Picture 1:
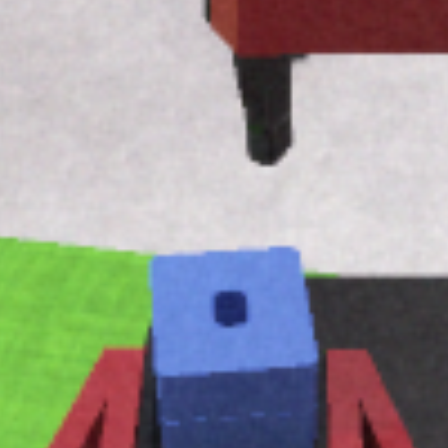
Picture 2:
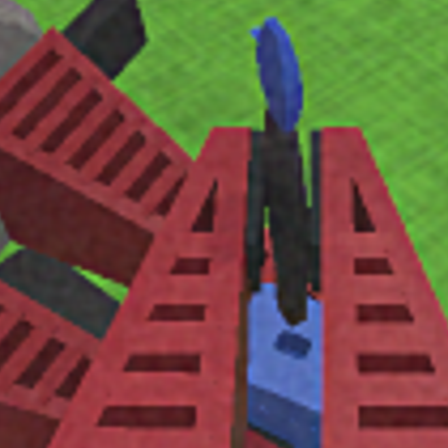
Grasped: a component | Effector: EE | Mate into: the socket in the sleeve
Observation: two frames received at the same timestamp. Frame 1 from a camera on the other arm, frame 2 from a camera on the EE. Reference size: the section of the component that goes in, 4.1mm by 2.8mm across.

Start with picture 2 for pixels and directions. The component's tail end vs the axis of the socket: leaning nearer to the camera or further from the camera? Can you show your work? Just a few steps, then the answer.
Tip at (292, 312)
30 mm back along its center line: (283, 156)
If it were straight, that would be at (287, 167)
The difference has a component of 10.9 px further from the camera
At about 7.7 px/mm, that's 10.9 / 7.7 = 1.4 mm
Its tail end leans asin(1.4 / 30) = 3° that way, so its tip points nearer to the camera
Final answer: further
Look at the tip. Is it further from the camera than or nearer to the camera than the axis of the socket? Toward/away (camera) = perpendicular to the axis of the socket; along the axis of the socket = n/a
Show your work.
Picture 2: tip at (292, 312), socket at (293, 344)
Picture 1: tip at (270, 151), socket at (230, 307)
Let g be the gap along the axis, d the offset away from picture 2's camera, and s the offset to the right in picture 2
s ≈ 0.0 mm
In picture 2 it looks 3.9 mm out along the axis: 0.47 g + 0.88 d = 3.9
In picture 1 it looks 13.5 mm out along the axis: 0.71 g - 0.35 d + 0.61 s = 13.5
Solving: g = 16.8 mm, d = -4.5 mm
Final answer: nearer
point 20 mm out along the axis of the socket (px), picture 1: (224, 138)
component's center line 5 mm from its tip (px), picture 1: (268, 105)
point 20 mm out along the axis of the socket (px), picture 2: (290, 266)
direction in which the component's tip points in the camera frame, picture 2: [0.02, 0.69, 0.72]
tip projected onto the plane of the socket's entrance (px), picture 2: (294, 375)
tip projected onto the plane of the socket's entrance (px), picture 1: (270, 289)
